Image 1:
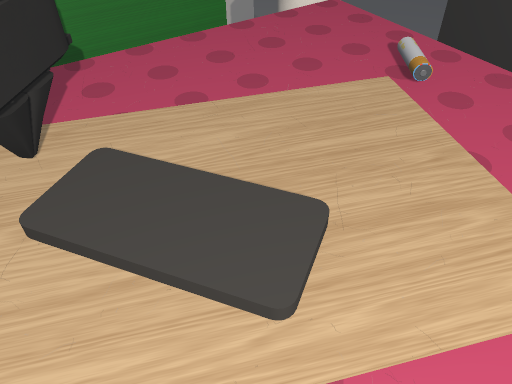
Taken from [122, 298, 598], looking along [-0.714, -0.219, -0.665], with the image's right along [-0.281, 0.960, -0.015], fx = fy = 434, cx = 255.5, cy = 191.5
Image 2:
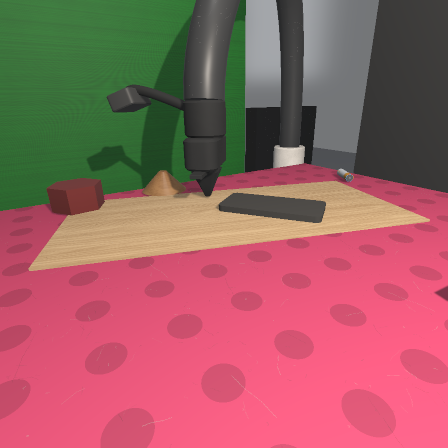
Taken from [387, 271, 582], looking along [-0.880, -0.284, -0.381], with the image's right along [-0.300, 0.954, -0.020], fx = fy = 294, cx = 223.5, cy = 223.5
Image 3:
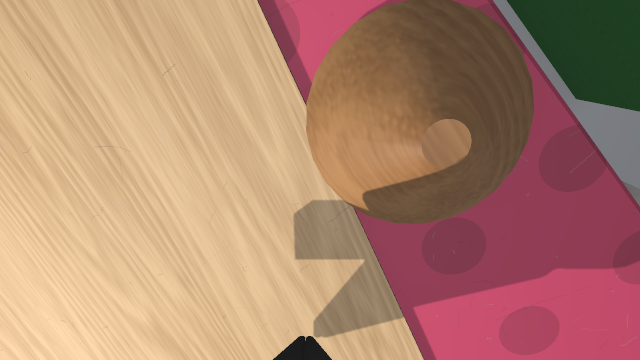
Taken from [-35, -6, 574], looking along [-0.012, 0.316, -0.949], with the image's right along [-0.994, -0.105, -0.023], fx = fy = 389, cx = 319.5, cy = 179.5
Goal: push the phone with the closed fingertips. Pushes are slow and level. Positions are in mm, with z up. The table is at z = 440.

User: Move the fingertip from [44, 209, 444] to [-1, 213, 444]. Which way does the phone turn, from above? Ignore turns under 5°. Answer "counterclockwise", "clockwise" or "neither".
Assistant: neither
